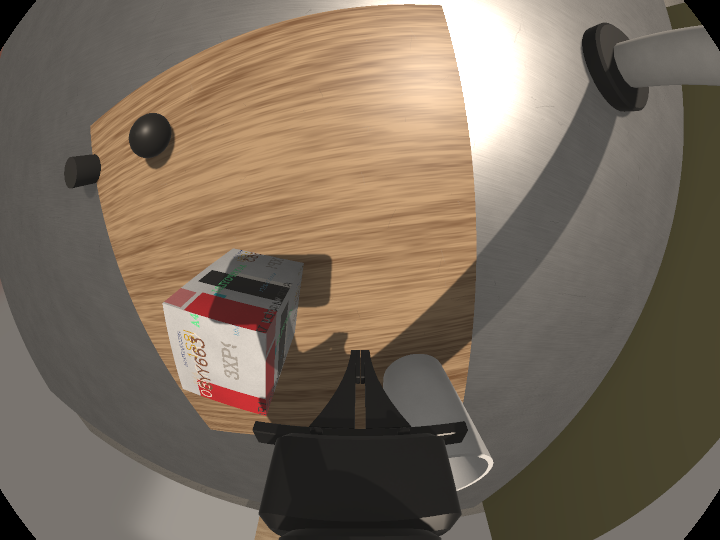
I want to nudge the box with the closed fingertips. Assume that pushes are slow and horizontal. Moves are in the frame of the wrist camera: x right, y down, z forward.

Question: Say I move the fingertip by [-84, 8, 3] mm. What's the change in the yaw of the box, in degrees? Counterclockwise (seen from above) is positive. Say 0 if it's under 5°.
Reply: -47

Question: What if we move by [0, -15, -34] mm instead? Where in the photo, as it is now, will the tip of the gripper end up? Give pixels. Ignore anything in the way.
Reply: [360, 345]

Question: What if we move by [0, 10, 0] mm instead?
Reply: [360, 368]

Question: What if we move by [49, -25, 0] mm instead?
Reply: [442, 309]

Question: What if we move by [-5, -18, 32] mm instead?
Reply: [352, 313]

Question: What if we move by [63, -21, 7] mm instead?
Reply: [460, 313]

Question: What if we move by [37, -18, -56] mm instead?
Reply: [456, 349]
